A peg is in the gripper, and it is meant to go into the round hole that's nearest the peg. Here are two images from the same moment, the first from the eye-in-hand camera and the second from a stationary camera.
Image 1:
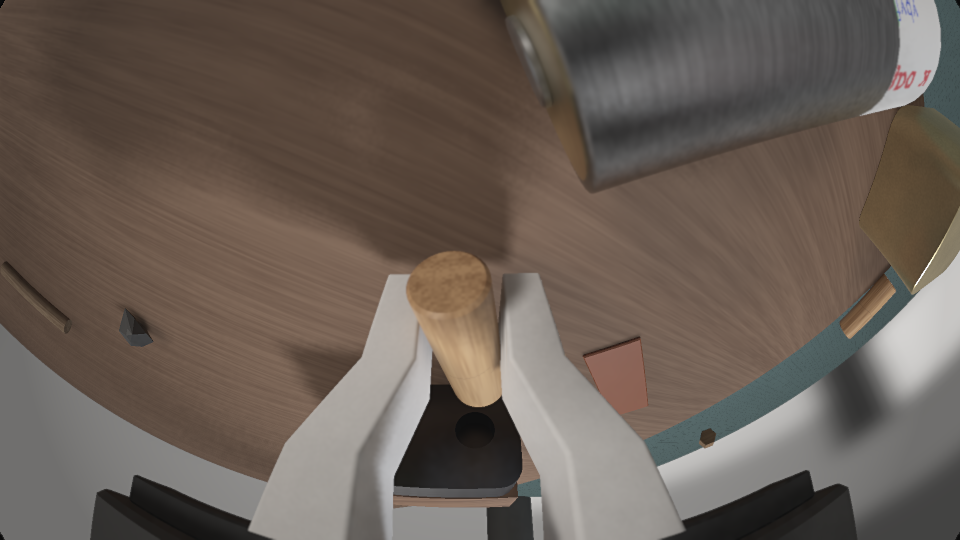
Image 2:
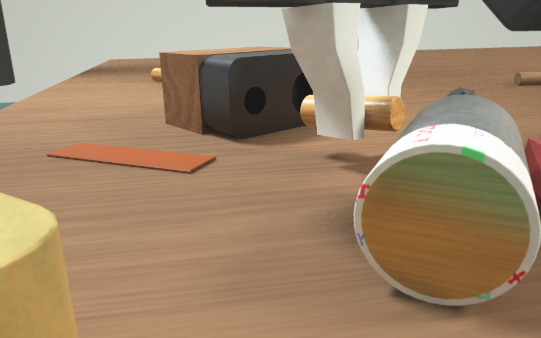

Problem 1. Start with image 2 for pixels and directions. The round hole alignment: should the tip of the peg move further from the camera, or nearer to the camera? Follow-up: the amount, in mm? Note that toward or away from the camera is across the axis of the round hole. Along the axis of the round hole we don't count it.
1.4 mm further
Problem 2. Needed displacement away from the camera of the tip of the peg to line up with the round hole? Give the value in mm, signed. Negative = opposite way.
1.4
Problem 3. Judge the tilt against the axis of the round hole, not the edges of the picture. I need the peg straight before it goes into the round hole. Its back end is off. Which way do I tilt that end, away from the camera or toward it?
Toward the camera.
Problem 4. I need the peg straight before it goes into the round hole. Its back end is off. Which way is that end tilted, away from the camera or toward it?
Away from the camera.
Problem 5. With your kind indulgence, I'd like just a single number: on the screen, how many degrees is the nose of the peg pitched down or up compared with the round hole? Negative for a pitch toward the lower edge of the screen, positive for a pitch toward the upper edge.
-6°
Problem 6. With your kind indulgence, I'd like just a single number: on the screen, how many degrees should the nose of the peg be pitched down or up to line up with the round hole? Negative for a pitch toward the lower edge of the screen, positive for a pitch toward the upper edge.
+6°
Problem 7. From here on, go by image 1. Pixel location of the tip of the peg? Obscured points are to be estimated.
(479,383)
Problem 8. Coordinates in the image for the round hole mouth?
(474,429)
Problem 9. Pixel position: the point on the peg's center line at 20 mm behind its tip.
(467,345)
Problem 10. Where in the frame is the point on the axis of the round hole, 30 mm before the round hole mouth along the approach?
(474,394)
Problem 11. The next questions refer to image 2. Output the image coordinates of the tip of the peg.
(308,110)
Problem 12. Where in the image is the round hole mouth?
(255,100)
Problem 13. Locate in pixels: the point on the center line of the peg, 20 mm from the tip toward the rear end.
(349,112)
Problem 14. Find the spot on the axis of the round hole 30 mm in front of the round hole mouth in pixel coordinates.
(298,108)
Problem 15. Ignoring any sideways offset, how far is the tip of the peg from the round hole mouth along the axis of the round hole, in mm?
37.6 mm
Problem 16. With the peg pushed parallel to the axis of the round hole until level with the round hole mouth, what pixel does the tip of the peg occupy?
(253,100)
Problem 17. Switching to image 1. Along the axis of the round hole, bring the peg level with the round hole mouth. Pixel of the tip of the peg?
(478,430)
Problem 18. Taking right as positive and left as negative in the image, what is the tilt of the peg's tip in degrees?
7°
